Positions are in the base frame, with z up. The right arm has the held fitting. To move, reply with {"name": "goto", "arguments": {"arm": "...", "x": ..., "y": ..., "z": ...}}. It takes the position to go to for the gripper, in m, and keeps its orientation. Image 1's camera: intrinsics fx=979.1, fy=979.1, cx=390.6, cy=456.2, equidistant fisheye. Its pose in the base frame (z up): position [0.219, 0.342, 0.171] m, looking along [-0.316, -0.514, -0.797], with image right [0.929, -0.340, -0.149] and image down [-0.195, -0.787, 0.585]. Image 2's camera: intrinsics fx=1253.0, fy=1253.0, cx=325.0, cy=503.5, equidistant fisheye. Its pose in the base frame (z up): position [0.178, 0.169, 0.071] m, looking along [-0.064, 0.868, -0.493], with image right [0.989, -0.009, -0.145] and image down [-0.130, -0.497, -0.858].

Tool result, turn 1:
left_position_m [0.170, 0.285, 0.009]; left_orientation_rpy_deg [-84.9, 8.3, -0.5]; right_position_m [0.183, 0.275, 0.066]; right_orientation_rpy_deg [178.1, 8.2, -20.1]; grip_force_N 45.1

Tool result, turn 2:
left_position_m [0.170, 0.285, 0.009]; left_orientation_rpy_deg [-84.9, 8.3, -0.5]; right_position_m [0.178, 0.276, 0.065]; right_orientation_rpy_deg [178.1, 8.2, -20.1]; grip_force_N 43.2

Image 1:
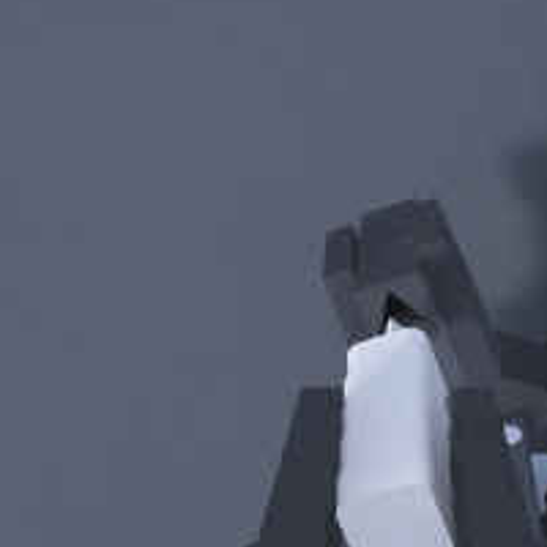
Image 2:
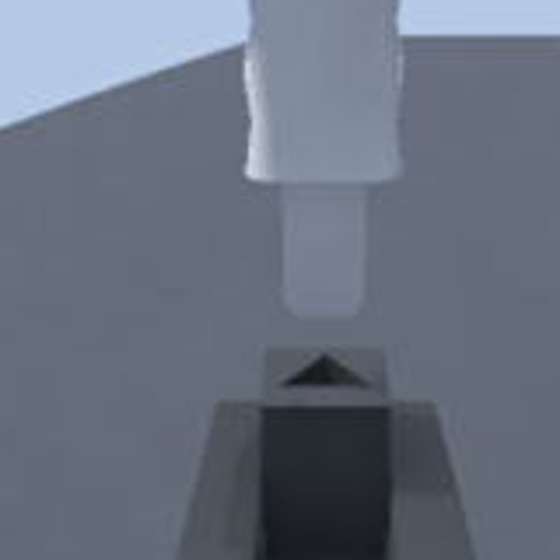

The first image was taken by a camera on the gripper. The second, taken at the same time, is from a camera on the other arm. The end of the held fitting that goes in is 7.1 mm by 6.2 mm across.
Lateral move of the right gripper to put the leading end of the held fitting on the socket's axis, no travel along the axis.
{"name": "goto", "arguments": {"arm": "right", "x": 0.178, "y": 0.276, "z": 0.065}}

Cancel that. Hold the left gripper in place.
{"name": "goto", "arguments": {"arm": "left", "x": 0.170, "y": 0.285, "z": 0.009}}
